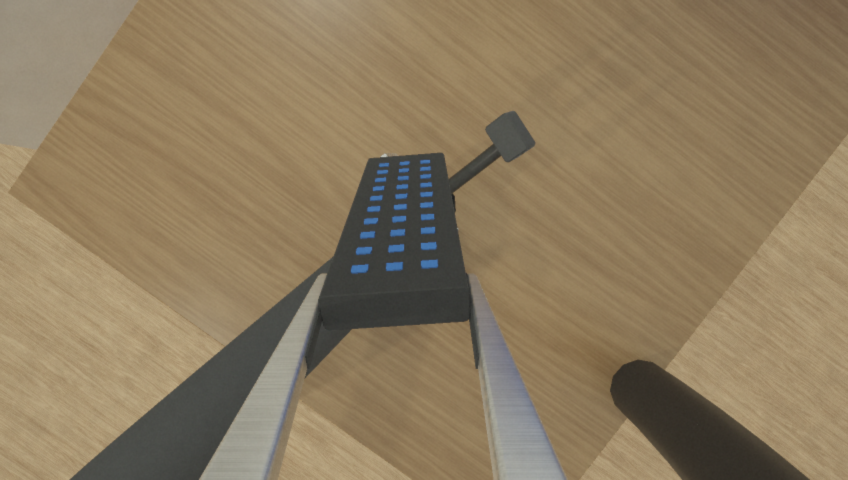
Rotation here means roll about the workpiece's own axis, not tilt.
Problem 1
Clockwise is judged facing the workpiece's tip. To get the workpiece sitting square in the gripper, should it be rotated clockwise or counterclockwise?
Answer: Counterclockwise
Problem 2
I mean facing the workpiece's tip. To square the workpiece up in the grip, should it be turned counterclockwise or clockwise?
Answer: Counterclockwise
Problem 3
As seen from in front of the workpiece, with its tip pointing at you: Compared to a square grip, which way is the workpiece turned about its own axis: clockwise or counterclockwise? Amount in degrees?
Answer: Clockwise, 5°
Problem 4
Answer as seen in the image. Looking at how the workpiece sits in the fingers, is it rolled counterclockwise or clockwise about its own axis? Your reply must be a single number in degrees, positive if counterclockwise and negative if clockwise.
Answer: +5
